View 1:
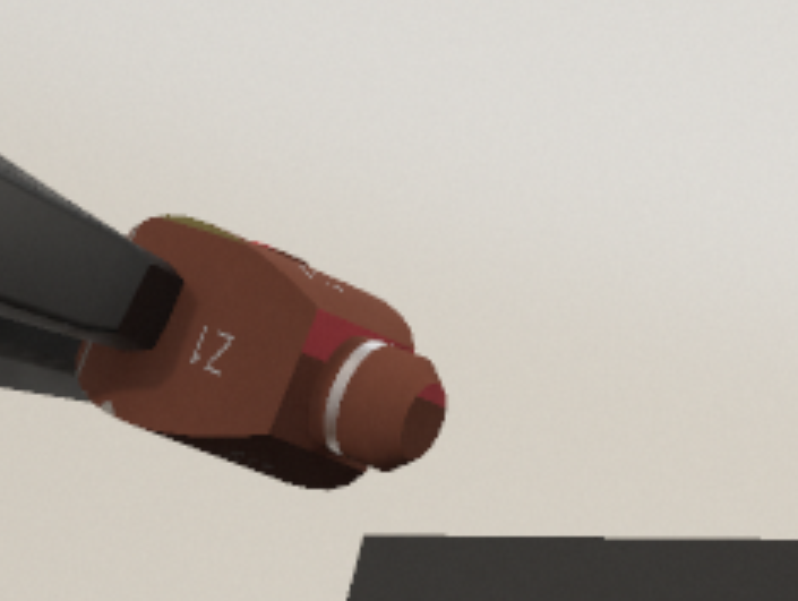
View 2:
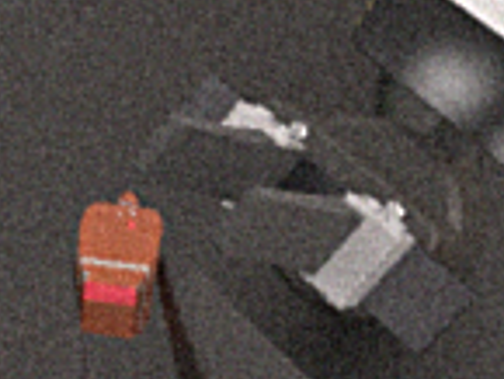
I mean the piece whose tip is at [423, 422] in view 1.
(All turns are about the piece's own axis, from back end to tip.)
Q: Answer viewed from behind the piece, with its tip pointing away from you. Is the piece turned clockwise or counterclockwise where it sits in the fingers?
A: Clockwise
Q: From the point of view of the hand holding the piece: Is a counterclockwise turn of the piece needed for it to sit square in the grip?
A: Yes
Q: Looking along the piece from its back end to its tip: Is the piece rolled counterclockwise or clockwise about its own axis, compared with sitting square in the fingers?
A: Clockwise
